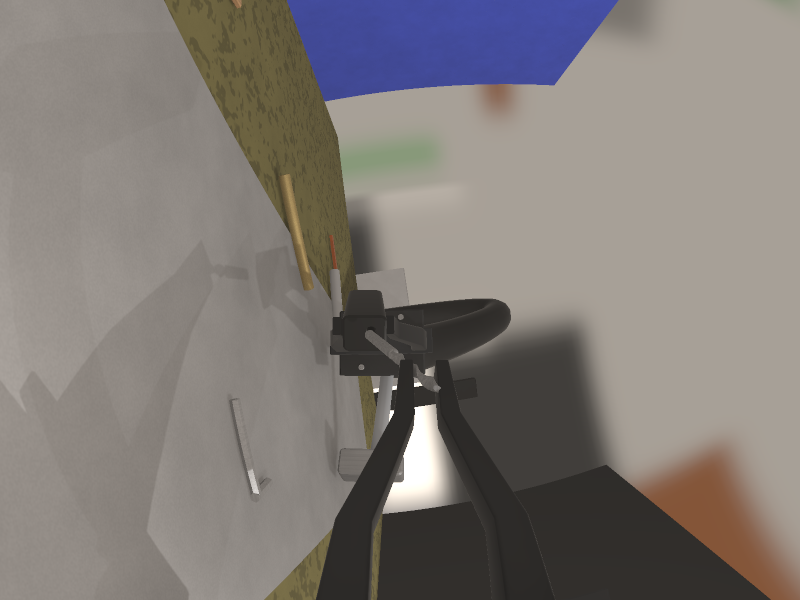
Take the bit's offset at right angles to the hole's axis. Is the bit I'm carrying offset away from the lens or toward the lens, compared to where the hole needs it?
It's offset toward the lens.

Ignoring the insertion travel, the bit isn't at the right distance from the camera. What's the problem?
It's too close to the camera.

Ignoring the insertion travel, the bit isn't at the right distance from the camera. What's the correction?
Move it farther from the camera.

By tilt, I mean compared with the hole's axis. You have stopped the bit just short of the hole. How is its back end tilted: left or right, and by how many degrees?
Right, 22°

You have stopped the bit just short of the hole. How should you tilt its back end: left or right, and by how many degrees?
Left, 22°

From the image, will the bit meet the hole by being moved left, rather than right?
No

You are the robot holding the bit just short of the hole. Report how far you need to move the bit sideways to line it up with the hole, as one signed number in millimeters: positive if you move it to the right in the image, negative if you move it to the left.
+1 mm
